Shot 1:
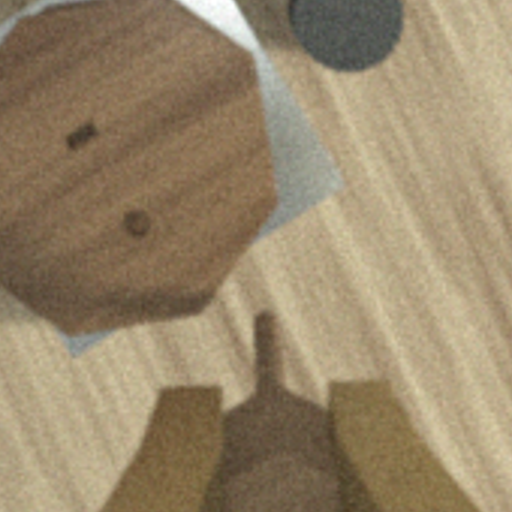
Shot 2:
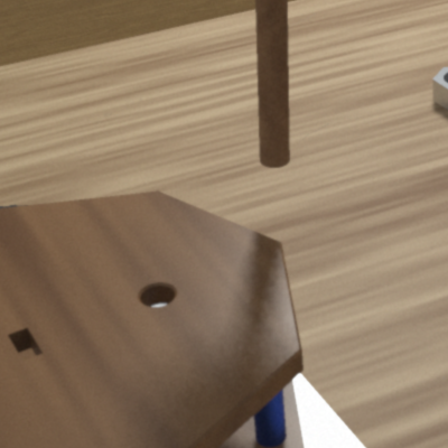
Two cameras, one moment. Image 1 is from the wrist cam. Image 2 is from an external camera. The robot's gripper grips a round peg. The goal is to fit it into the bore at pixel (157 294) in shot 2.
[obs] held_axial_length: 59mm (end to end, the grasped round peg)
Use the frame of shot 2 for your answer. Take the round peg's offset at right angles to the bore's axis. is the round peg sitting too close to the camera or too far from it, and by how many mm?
too far from the camera, 23.8 mm
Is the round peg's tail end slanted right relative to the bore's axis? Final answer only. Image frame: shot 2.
Yes
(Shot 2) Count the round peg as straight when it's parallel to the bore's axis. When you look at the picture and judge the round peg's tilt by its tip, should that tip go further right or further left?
The tip should go further right.
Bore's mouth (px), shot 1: (134, 224)
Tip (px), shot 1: (265, 323)
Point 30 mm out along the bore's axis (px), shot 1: (116, 277)
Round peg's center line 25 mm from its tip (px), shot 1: (271, 390)
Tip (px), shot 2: (274, 160)
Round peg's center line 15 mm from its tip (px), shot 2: (273, 81)
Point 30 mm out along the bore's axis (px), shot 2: (135, 127)
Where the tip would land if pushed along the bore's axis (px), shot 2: (277, 196)
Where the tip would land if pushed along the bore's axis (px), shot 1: (264, 308)
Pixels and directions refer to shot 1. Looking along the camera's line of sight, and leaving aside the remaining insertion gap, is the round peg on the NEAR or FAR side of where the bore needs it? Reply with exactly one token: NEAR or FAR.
FAR
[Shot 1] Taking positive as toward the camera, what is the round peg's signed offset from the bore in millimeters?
-14.0 mm
